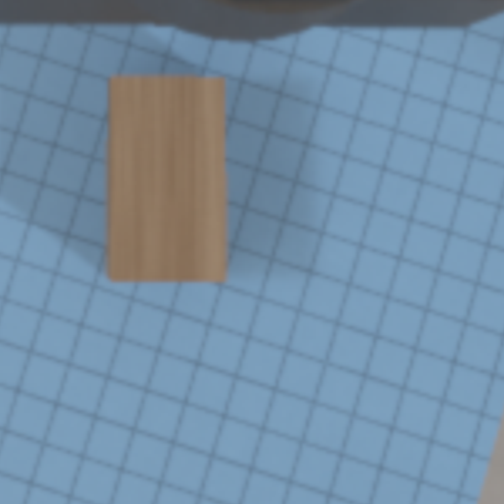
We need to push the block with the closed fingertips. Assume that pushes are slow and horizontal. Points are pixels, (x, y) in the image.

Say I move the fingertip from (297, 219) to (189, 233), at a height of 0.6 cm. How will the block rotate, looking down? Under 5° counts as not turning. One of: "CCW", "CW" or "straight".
CW
